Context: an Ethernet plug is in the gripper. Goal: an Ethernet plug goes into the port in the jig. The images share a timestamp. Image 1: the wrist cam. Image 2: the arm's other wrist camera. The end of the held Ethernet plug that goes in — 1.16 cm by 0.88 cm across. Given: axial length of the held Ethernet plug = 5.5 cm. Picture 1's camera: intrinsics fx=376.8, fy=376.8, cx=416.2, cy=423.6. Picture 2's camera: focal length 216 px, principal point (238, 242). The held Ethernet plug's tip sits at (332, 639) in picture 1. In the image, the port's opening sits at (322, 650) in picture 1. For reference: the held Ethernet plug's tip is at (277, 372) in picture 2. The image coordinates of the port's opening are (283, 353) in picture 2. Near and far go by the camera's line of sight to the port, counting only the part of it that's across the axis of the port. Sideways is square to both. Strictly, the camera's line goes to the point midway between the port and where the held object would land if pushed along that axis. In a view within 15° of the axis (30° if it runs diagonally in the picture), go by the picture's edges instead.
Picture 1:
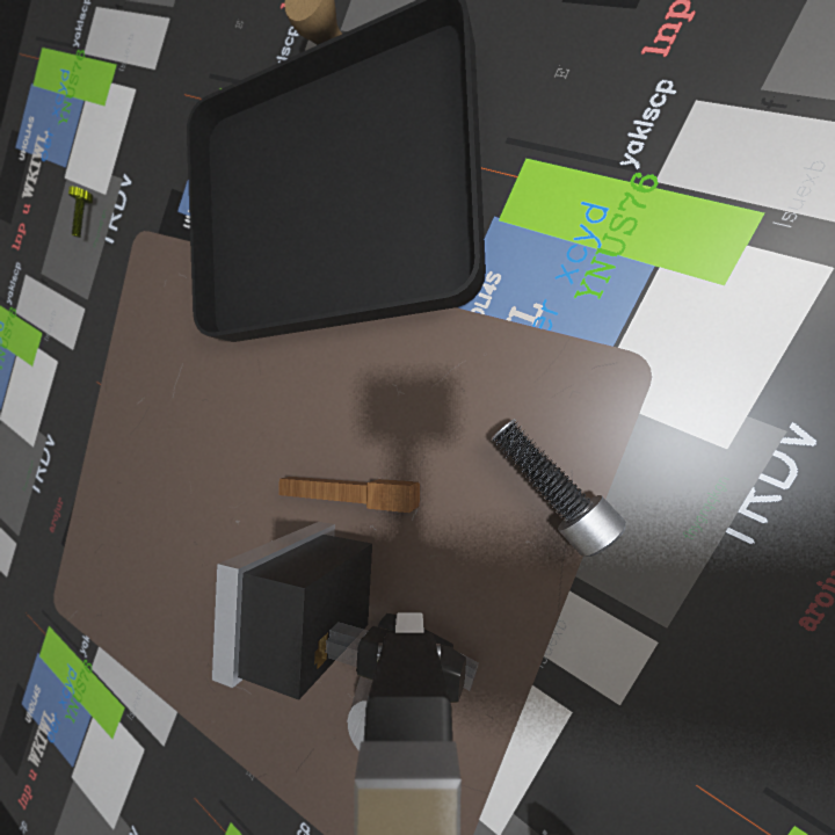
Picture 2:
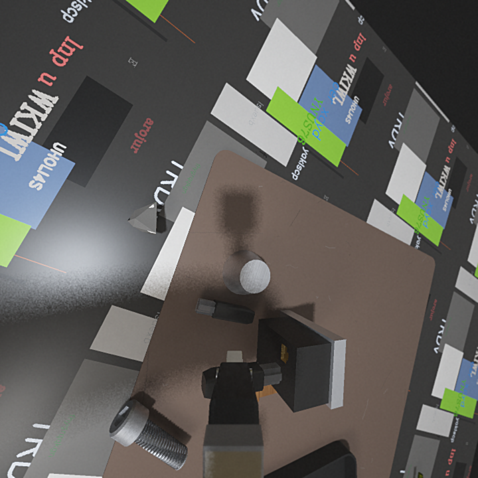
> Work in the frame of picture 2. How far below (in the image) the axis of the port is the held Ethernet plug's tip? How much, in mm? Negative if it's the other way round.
12
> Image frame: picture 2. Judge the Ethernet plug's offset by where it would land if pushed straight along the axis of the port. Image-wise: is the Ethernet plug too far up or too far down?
Too far down
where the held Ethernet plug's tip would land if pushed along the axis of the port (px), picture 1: (316, 634)
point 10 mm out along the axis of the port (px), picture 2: (272, 355)
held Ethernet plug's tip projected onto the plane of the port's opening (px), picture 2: (287, 370)
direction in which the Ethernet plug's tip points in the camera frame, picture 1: [-0.94, -0.08, 0.33]
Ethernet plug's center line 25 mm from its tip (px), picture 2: (246, 377)
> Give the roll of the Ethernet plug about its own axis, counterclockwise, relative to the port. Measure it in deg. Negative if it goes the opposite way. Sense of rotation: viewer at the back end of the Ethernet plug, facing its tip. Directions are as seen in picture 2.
0
